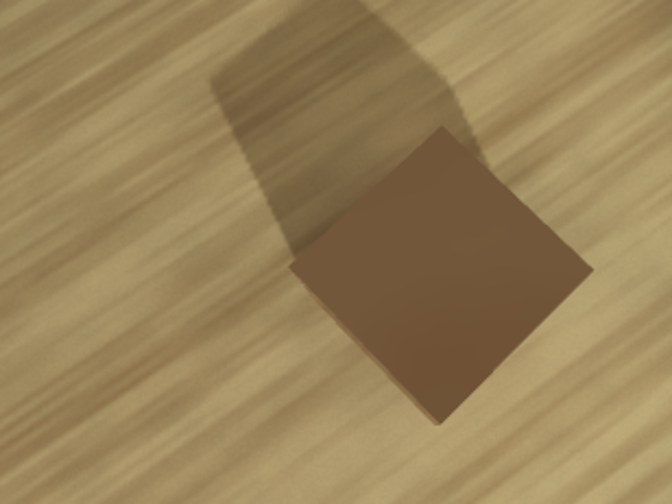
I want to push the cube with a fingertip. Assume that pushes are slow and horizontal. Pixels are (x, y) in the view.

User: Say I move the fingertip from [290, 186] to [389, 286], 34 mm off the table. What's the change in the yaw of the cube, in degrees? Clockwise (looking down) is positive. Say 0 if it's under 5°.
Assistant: -33
